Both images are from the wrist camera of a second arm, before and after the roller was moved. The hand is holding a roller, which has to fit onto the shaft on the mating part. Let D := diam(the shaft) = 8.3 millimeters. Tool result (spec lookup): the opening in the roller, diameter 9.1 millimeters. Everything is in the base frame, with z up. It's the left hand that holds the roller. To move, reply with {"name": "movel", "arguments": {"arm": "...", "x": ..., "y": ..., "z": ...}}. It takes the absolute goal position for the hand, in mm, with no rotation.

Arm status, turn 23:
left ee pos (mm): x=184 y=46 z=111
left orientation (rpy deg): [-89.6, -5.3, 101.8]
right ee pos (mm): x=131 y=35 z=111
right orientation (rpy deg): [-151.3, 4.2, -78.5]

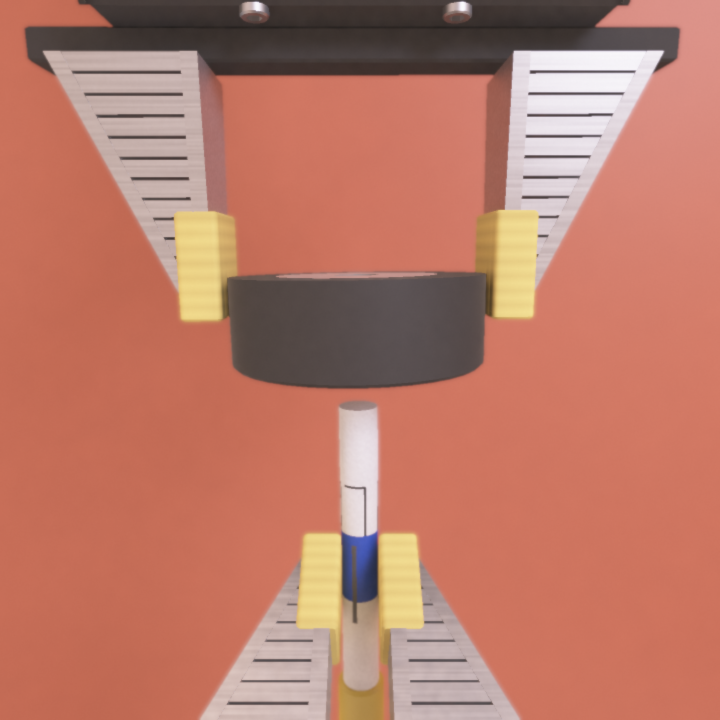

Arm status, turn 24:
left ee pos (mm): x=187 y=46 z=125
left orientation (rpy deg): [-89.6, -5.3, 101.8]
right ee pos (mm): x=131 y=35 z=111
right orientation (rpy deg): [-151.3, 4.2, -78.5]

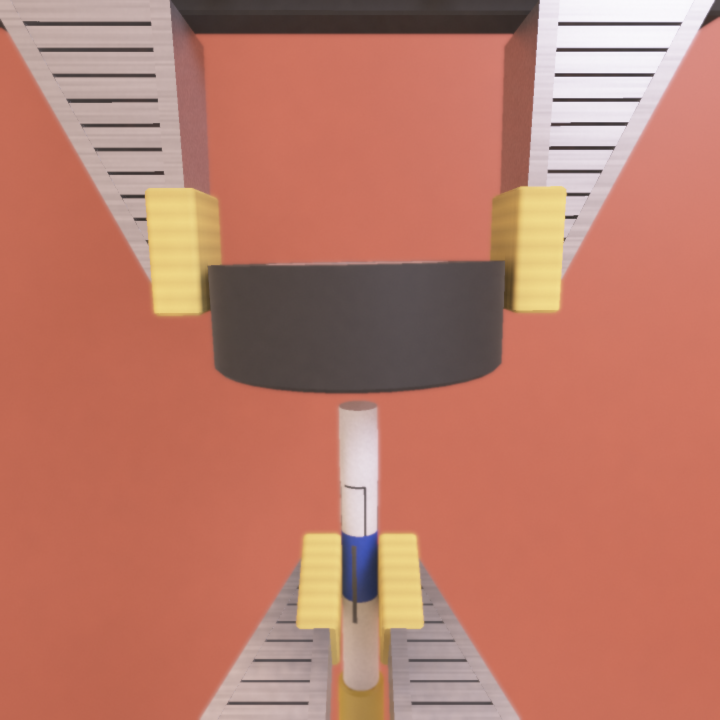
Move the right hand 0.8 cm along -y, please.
{"name": "movel", "arguments": {"arm": "right", "x": 131, "y": 27, "z": 111}}
